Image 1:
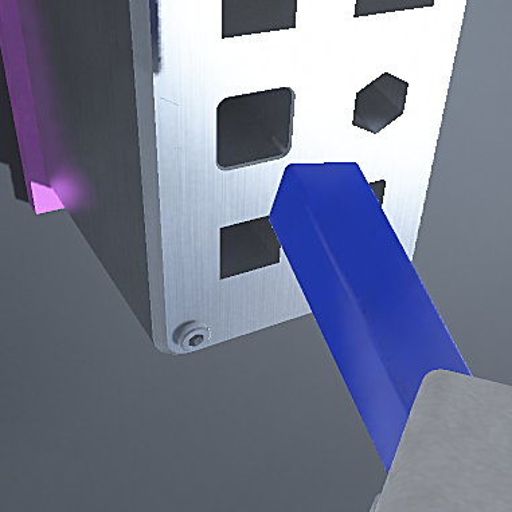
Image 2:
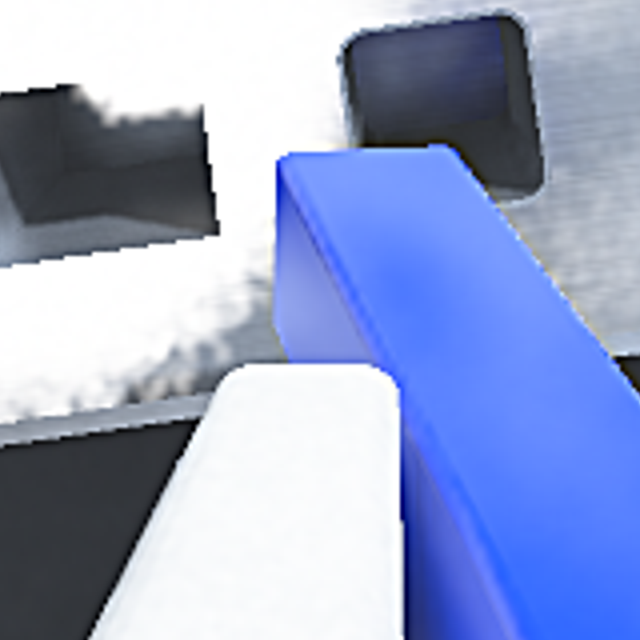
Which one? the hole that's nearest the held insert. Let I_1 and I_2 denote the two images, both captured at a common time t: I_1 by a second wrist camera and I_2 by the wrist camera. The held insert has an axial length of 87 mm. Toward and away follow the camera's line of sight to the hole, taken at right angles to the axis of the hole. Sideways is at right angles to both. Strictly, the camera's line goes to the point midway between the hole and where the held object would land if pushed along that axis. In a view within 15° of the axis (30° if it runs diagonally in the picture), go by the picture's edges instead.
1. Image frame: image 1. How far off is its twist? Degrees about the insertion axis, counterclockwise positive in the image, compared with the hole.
-8
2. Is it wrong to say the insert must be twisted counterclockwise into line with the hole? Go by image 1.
No
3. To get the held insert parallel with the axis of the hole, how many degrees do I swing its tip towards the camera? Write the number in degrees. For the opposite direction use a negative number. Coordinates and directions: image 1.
-2
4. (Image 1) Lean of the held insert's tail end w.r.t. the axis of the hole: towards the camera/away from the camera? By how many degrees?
Away, 2°
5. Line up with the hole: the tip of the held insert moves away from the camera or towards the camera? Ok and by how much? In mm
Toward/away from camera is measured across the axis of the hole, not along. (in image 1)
Away, 5.8 mm
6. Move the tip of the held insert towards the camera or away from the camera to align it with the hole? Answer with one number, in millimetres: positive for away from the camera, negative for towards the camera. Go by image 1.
5.8
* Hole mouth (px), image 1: [255, 129]
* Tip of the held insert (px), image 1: [313, 192]
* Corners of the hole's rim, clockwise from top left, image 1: [218, 100], [293, 86], [289, 154], [218, 170]
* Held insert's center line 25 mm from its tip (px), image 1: [399, 363]
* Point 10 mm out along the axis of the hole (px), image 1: [293, 173]
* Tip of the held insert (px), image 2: [366, 240]
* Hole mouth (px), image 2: [443, 116]
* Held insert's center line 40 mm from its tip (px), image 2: [547, 563]
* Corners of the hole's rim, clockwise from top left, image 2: [339, 37], [522, 11], [549, 196], [365, 223]
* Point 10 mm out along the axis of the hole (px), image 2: [449, 139]
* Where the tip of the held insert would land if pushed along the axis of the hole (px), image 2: [365, 184]
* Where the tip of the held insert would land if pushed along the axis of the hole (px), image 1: [234, 100]
